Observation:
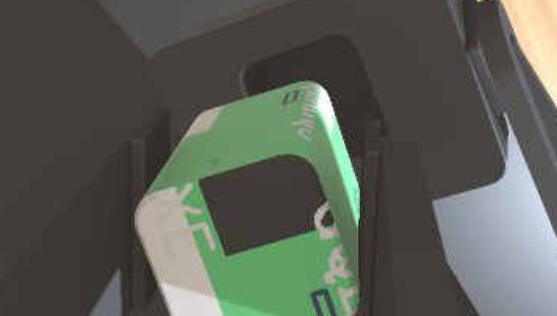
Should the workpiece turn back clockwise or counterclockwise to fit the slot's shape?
counterclockwise
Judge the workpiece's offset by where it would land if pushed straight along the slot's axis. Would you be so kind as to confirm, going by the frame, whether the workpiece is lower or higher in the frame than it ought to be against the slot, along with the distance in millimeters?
Lower, 2.0 mm
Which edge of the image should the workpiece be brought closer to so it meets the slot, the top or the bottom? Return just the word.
top
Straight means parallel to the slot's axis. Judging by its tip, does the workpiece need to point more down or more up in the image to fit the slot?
up
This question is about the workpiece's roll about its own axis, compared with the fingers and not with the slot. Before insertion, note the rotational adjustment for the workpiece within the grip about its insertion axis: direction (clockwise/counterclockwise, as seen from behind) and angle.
Clockwise, 20°
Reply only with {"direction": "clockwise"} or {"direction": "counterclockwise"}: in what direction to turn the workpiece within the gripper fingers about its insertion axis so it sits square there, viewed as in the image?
{"direction": "clockwise"}
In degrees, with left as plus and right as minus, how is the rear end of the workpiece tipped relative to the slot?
-10°
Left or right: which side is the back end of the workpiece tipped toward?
Right
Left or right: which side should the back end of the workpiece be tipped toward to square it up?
Left
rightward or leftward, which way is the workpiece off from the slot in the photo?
leftward
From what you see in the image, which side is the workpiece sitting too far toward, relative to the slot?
The left
